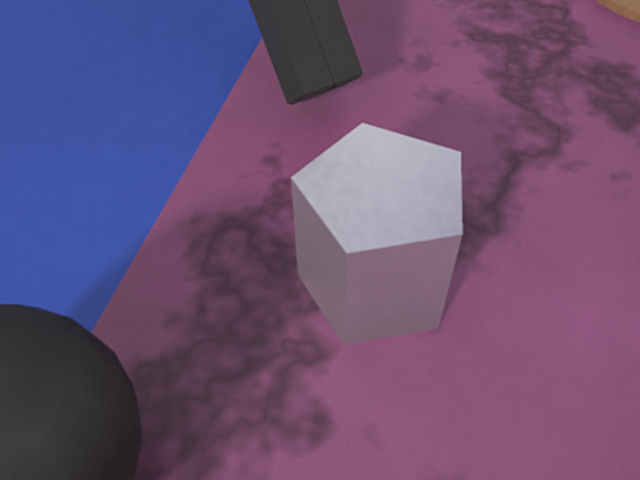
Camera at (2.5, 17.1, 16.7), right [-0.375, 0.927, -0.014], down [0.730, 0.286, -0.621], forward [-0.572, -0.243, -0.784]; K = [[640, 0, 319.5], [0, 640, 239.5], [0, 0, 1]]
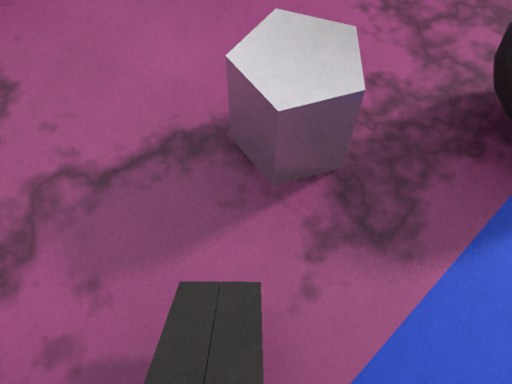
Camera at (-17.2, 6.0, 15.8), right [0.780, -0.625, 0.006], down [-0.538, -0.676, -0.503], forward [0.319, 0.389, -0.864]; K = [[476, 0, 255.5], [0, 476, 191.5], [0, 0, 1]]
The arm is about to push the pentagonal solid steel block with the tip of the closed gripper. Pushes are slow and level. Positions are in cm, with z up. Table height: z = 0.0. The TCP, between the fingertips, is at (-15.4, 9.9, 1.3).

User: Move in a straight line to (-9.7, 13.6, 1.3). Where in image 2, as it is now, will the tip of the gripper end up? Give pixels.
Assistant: (283, 142)

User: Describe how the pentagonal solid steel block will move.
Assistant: It slides along with almost no turn.

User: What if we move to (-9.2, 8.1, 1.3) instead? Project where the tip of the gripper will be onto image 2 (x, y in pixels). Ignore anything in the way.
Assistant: (400, 237)

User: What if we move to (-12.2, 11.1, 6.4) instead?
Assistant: (284, 132)
